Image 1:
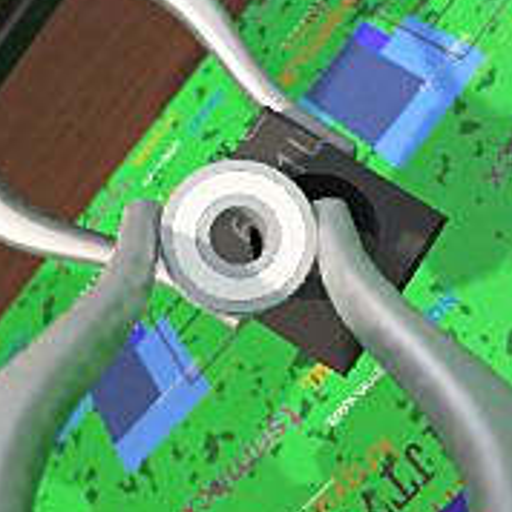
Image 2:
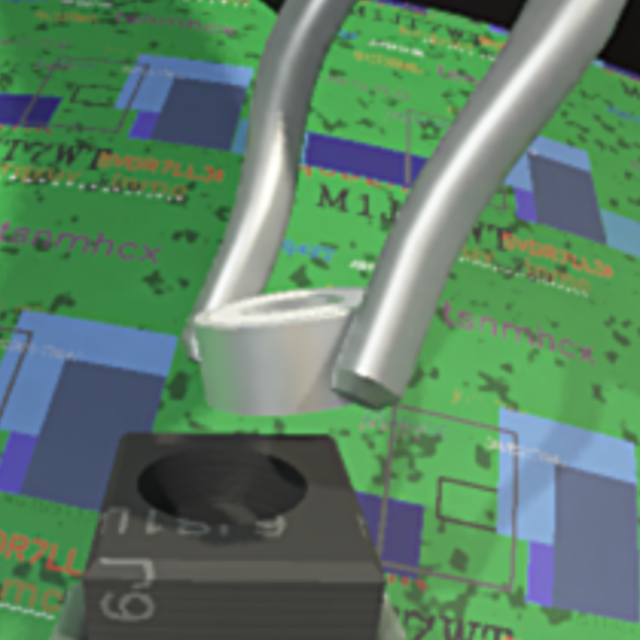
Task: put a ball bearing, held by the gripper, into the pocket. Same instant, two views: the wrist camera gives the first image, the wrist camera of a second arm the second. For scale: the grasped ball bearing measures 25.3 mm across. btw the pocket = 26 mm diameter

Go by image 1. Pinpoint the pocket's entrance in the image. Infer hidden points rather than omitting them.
(315, 236)
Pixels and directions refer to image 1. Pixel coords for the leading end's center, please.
(234, 244)
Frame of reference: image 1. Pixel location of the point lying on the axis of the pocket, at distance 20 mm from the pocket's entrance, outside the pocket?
(315, 228)
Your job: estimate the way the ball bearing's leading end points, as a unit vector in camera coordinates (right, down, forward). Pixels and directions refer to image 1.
[-0.04, 0.32, 0.95]
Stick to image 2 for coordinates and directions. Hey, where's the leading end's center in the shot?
(302, 385)
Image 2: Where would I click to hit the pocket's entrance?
(222, 482)
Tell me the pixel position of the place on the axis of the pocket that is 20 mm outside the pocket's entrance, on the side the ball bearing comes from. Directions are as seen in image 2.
(224, 355)
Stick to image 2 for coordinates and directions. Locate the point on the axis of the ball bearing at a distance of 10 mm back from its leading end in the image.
(291, 309)
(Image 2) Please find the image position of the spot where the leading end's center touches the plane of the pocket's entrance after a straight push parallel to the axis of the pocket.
(293, 515)
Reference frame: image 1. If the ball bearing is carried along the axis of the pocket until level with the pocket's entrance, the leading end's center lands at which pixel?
(245, 249)
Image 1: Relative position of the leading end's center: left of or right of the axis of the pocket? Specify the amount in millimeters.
left, 13.9 mm
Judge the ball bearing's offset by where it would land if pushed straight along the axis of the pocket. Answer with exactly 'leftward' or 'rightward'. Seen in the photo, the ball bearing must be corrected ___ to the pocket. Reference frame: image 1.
rightward
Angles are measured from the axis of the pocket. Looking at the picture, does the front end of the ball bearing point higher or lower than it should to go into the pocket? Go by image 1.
lower
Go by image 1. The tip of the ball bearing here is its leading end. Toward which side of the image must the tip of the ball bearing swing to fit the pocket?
Right
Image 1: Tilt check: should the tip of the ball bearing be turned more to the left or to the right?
right
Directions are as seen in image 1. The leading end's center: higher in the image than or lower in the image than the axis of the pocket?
lower
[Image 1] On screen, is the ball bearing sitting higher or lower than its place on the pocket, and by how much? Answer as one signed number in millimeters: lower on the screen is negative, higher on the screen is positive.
-2.5 mm
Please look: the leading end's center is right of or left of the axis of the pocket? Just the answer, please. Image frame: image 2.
right
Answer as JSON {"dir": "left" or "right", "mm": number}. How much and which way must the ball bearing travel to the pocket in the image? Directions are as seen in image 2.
{"dir": "left", "mm": 10.7}
